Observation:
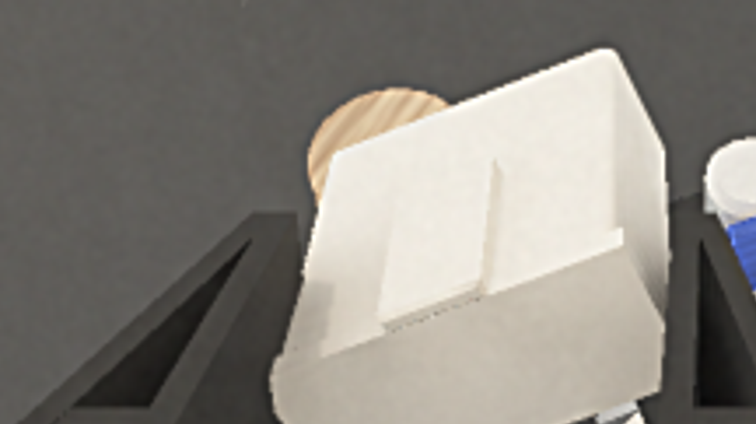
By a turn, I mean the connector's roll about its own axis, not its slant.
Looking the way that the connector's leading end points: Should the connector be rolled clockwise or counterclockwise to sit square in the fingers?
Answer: clockwise
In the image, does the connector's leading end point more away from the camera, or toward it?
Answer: away
